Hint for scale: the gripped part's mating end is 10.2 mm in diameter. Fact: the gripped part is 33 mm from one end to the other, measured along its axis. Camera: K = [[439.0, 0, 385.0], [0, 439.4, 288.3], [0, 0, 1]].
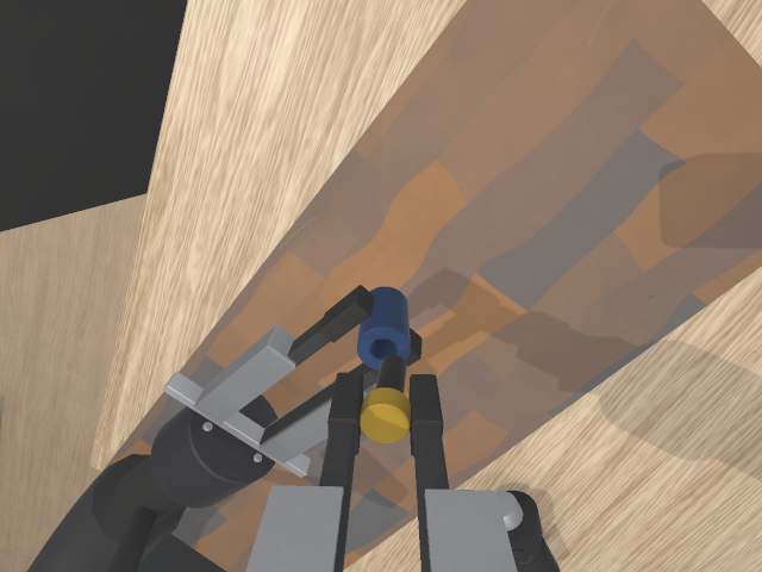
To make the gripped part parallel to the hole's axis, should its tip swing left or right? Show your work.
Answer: Tip at x=394, y=363
30 mm back along its center line: x=385, y=417
If it were straight, that would be at x=394, y=421
The difference has a component of 8.9 px left
At about 3.05 px/mm, that's 8.9 / 3.05 = 2.9 mm
Its rear end leans asin(2.9 / 30) = 6° that way, so its tip points right
=> left
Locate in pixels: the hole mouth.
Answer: x=383, y=349
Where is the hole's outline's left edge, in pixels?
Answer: x=370, y=349
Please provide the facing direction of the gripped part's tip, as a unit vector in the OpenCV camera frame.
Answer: [0.11, -0.43, 0.89]
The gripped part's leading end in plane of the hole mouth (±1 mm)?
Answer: no
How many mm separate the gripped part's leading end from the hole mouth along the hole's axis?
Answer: 10.9 mm
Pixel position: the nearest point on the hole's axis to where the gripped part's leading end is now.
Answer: x=383, y=366
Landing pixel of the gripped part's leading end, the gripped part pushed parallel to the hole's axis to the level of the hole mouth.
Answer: x=394, y=347
